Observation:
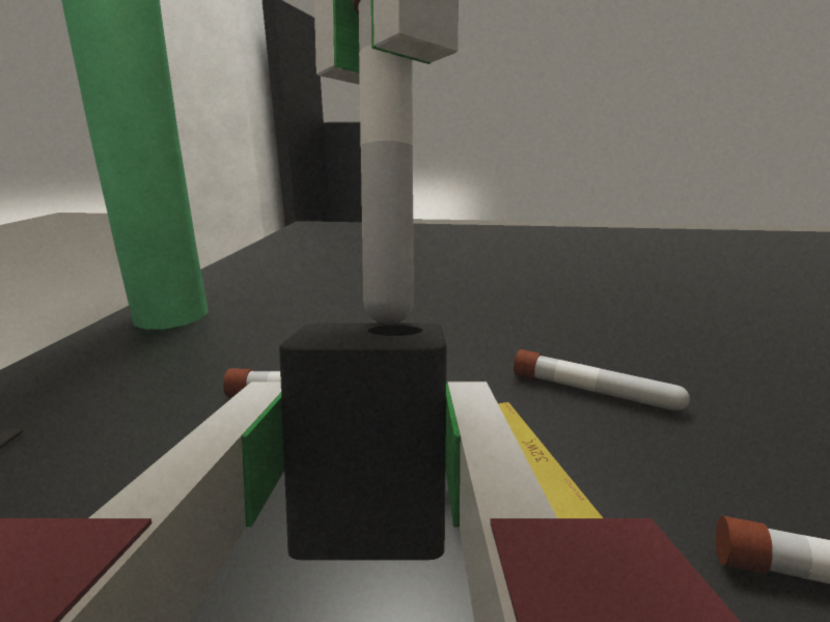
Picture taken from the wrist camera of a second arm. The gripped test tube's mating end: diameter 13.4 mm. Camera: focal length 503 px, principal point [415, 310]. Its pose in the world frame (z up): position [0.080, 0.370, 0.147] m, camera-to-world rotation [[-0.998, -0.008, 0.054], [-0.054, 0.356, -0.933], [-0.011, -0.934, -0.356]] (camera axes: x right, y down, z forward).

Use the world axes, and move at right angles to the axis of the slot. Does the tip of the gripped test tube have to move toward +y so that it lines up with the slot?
yes
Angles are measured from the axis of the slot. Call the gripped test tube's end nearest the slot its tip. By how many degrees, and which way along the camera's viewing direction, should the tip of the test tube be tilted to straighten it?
4° away from the camera
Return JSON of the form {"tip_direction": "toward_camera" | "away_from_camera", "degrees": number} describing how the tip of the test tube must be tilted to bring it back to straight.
{"tip_direction": "away_from_camera", "degrees": 4}
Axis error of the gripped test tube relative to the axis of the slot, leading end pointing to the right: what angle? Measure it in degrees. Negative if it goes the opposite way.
0
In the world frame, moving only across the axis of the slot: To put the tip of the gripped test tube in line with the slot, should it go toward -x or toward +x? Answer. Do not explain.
-x
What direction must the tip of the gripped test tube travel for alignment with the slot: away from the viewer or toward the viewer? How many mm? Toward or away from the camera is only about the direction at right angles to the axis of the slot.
6.9 mm toward
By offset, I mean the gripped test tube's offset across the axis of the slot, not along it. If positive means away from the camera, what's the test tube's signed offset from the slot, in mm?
+6.9 mm
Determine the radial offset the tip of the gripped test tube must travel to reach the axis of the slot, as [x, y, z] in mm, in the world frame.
[-2.3, 6.5, 1.4]
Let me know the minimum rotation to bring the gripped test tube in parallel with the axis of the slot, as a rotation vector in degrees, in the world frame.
[-4, -1, 0]
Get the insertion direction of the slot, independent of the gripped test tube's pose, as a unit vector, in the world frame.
[0.00, 0.21, -0.98]
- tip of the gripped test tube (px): [388, 324]
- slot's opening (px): [395, 330]
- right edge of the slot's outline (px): [422, 330]
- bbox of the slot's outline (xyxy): [367, 325, 422, 335]
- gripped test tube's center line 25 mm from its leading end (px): [387, 229]
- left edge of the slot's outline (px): [367, 330]
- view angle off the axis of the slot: 79 degrees
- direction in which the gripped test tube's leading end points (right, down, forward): [0.01, 1.00, 0.08]
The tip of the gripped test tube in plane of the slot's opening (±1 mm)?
yes
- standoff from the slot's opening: 0.2 mm
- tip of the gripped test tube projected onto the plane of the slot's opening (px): [388, 325]
